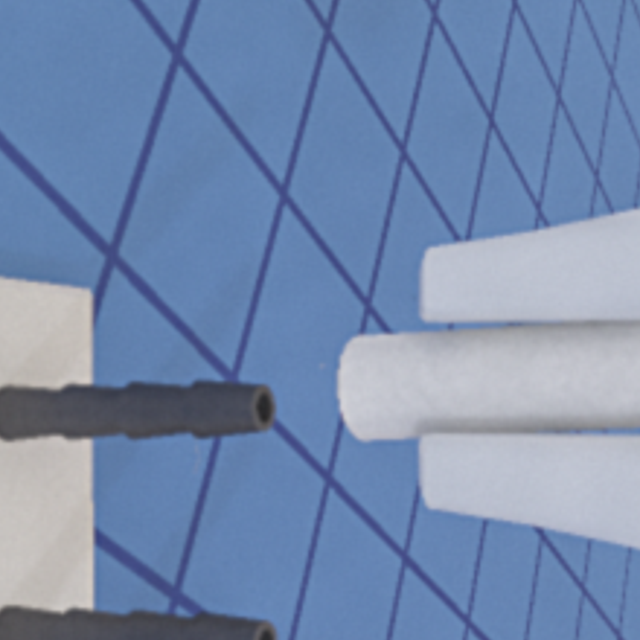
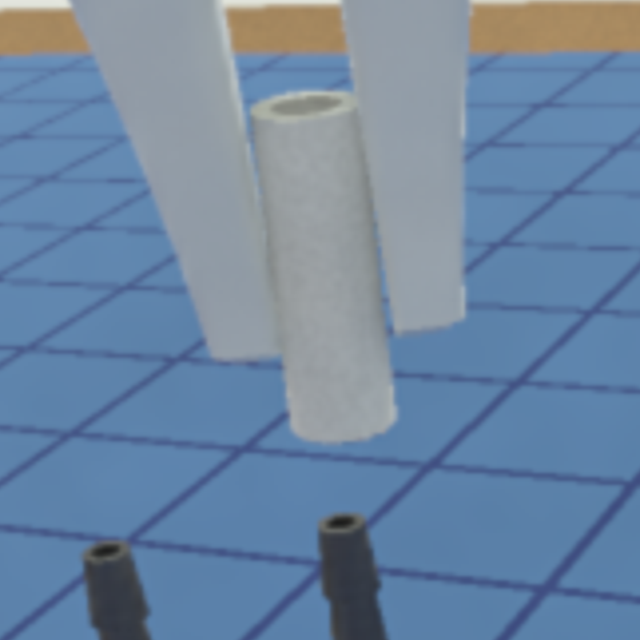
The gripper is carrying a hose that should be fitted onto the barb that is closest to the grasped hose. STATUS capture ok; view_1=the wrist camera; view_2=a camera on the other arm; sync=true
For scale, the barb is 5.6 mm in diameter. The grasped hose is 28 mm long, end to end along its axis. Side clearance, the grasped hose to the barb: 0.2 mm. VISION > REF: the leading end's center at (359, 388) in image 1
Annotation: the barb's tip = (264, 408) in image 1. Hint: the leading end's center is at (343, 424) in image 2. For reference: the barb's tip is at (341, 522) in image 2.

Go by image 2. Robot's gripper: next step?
Move the hose 0.0016 m to the left. Then slide it straight on.

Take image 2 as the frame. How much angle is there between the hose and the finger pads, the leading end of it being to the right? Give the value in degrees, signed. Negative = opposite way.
-3
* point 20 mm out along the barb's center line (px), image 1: (468, 404)
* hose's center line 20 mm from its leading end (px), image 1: (574, 376)
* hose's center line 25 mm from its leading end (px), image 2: (310, 145)
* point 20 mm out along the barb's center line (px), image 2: (308, 313)
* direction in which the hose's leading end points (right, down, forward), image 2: [0.08, 0.89, 0.45]
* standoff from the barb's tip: 0.0095 m
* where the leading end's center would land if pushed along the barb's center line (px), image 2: (358, 521)
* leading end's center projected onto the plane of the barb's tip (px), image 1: (265, 390)

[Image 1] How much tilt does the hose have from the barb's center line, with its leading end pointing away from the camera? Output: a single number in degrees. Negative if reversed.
0
